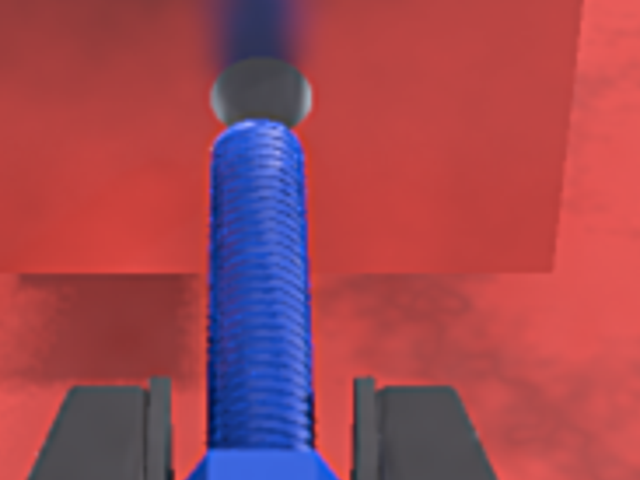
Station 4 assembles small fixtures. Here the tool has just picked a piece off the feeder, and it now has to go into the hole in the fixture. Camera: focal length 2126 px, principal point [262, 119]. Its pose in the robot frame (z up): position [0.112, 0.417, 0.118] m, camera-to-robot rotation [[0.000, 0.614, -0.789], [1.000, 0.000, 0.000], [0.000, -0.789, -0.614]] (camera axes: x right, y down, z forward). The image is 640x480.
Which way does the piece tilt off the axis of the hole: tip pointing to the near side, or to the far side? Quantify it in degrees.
far side, 1°
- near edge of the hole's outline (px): [261, 57]
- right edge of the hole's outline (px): [311, 98]
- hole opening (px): [261, 97]
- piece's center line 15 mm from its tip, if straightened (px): [256, 320]
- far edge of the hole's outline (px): [261, 137]
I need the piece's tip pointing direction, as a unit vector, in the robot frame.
[-1.00, -0.01, -0.01]
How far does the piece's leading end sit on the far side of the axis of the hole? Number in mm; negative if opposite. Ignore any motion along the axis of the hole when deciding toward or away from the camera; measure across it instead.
2.4
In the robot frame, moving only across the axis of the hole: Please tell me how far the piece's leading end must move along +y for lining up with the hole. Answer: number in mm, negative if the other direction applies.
0.3
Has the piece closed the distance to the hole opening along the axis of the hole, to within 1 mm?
no
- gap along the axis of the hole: 2.8 mm
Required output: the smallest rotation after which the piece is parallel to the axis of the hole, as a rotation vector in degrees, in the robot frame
[0, 1, -1]
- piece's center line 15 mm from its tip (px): [259, 317]
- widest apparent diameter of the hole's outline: 100 px
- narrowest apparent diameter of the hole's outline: 80 px
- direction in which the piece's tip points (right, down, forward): [-0.01, -0.60, 0.80]
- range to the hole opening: 13.4 cm
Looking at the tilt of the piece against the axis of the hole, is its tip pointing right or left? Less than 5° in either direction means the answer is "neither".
neither
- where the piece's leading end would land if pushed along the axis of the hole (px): [257, 127]
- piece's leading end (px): [257, 155]
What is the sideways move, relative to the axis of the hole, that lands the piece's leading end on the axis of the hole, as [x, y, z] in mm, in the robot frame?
[0.0, 0.3, 2.4]
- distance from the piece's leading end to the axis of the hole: 2.4 mm
